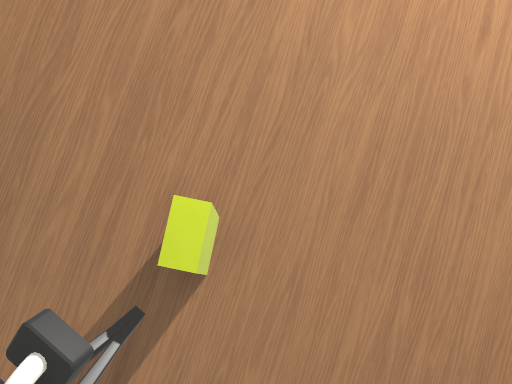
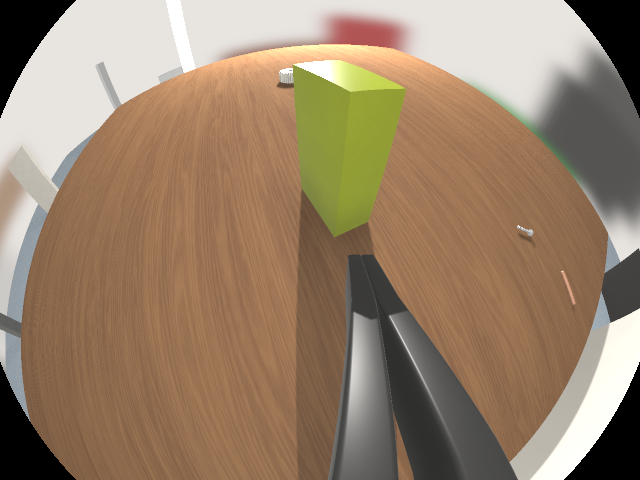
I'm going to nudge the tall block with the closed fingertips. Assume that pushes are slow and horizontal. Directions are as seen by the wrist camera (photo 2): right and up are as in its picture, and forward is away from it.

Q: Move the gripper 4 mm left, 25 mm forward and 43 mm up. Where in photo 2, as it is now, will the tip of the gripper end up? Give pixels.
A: [342, 183]

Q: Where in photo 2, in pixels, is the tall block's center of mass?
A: [337, 151]

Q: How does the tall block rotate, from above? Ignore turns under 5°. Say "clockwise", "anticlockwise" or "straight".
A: straight

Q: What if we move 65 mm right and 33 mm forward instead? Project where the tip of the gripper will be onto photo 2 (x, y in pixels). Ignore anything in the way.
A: [447, 261]

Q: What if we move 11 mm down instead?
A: [358, 300]
